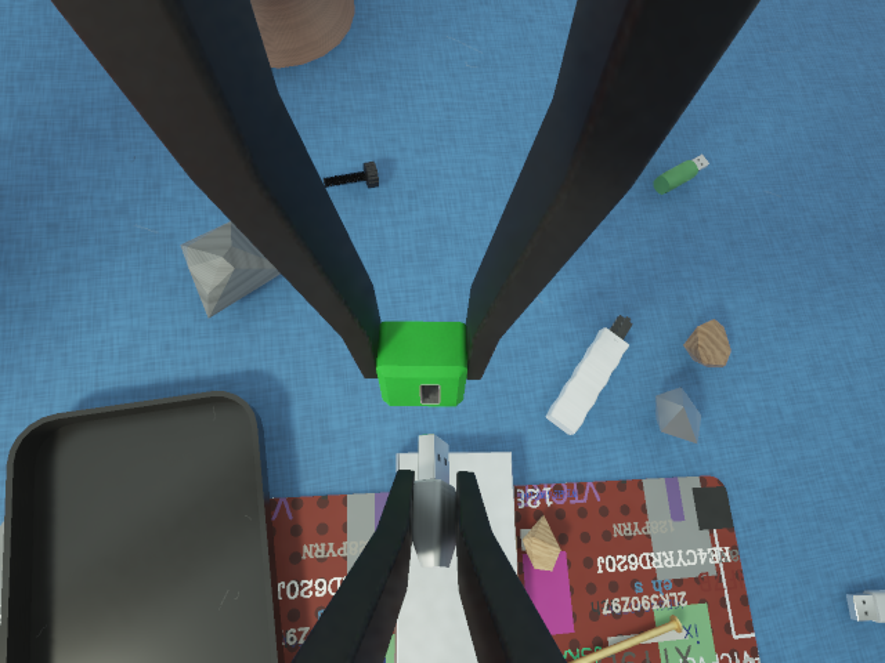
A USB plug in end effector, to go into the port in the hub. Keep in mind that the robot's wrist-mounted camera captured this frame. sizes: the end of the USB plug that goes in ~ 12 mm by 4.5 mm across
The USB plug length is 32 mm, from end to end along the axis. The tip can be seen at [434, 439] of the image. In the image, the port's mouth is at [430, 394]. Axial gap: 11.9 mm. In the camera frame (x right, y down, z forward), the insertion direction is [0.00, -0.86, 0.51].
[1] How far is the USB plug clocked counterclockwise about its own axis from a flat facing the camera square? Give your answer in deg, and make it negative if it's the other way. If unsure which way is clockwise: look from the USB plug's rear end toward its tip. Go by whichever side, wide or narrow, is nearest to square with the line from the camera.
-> +20
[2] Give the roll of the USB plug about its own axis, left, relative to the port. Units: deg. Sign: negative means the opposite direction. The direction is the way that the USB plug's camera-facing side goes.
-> +21
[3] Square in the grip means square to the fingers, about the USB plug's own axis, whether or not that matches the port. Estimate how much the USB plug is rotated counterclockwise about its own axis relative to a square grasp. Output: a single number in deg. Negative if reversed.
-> +21
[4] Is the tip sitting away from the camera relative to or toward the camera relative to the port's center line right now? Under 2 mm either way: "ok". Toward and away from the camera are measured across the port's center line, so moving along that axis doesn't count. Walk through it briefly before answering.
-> Tip at [434, 439], port at [430, 394]
Gap along the axis ≈ 11.9 mm
Pushed straight in, it lands at [434, 399]
Its miss has a component of 5.1 px away from the camera
Scale that way ≈ 1.42 px/mm
Offset = 5.1 / 1.42 = 3.6 mm
Final answer: Away
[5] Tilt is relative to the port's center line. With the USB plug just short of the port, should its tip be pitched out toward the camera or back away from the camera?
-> Back away from the camera
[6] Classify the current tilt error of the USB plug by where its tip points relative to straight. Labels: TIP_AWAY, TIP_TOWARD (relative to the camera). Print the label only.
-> TIP_TOWARD
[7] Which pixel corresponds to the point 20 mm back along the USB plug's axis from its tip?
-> [434, 516]
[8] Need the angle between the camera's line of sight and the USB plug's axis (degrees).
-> 75
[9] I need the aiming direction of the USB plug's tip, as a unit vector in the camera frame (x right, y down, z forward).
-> [-0.02, -0.89, 0.46]
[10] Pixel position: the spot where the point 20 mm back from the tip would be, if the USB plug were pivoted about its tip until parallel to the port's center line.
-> [433, 515]
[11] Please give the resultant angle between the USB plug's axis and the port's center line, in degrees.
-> 4
